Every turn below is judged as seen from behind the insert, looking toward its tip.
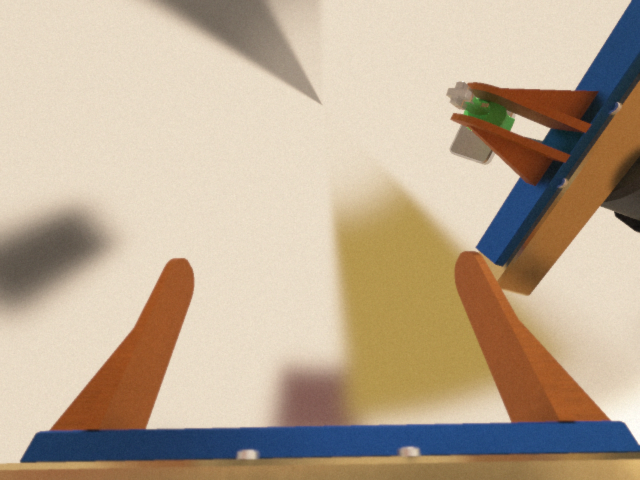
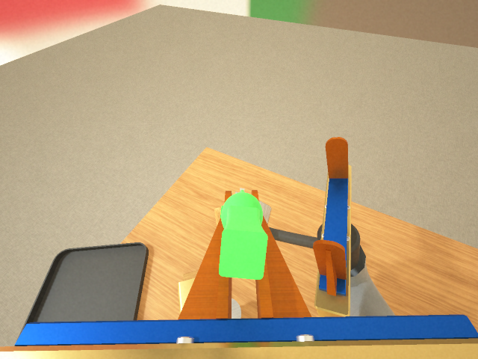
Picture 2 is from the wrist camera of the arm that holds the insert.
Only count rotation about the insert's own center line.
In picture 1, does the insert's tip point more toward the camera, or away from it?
toward
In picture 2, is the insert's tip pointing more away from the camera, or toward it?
away
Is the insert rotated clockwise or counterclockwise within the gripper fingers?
clockwise
